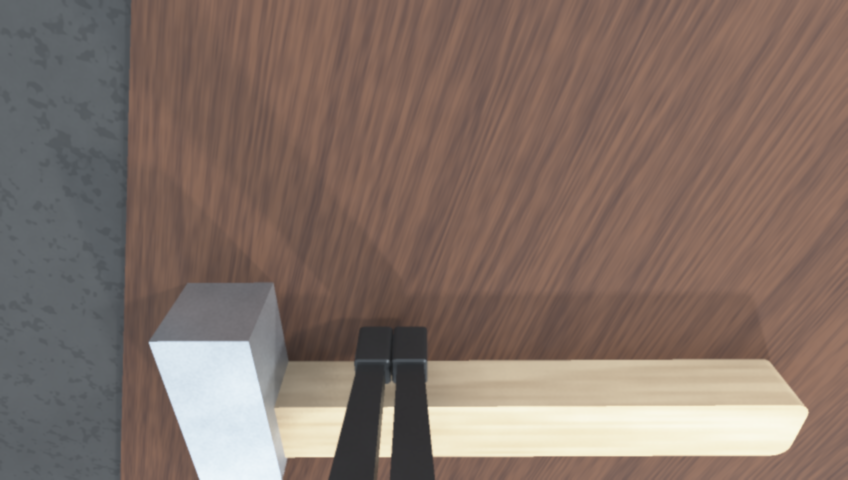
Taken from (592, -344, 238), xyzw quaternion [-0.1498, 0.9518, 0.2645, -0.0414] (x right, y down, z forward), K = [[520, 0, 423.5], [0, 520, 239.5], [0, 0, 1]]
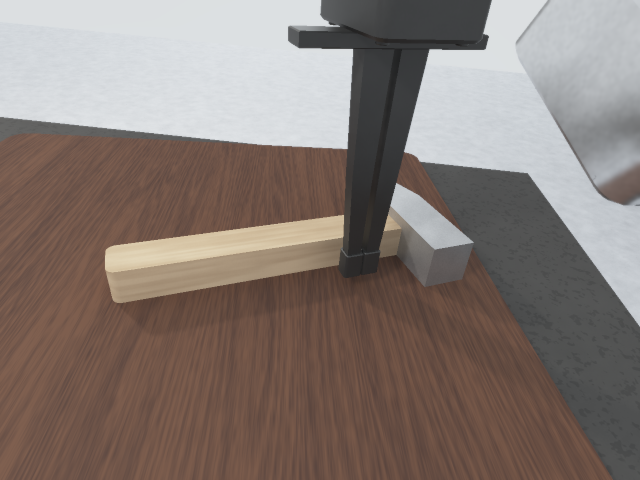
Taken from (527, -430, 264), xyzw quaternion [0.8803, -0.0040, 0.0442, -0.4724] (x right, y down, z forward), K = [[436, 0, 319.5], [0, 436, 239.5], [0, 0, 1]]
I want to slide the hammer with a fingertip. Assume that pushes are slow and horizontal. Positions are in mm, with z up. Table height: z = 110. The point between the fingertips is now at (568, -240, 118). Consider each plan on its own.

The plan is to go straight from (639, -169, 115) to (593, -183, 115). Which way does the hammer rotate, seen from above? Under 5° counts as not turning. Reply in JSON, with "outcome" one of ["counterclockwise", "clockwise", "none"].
{"outcome": "counterclockwise"}

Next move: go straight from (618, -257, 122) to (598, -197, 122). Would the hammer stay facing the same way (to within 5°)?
Yes.

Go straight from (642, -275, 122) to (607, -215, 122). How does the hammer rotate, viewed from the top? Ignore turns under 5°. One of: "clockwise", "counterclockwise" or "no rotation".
no rotation

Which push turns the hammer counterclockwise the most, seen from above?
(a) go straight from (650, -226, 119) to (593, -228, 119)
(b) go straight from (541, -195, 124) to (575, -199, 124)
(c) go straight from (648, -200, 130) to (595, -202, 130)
(b)

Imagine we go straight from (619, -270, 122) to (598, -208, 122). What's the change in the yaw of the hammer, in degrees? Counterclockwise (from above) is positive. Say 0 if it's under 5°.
0

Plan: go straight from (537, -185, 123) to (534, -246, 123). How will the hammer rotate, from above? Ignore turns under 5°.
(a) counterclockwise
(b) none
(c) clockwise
a

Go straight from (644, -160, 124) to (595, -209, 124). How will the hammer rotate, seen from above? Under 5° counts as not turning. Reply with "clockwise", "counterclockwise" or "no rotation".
no rotation

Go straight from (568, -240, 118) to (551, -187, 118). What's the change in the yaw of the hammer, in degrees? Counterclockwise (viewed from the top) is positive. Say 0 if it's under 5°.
-41

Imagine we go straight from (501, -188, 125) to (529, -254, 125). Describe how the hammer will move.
It slides, and turns counterclockwise by about 30° (seen from above).

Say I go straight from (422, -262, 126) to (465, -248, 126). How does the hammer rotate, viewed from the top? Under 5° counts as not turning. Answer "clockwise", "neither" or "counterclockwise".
neither

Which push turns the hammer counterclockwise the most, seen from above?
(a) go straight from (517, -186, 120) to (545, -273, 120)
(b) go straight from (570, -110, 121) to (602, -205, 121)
(a)
